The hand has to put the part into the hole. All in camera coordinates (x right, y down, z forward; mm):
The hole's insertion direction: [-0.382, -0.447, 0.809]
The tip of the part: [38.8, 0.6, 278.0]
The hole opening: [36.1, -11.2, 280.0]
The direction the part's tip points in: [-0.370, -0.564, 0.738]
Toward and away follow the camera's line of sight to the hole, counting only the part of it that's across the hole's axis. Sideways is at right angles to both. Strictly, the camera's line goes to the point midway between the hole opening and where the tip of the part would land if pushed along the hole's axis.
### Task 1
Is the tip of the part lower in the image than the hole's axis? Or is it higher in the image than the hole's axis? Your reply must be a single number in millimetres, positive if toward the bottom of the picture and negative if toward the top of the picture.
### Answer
7
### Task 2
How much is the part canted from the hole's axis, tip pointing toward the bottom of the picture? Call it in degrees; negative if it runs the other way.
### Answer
-6
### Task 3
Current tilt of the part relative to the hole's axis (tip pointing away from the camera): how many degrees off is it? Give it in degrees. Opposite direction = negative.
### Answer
-5
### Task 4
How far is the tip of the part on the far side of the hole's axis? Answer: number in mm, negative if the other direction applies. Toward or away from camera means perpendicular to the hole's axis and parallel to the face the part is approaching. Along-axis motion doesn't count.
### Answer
6
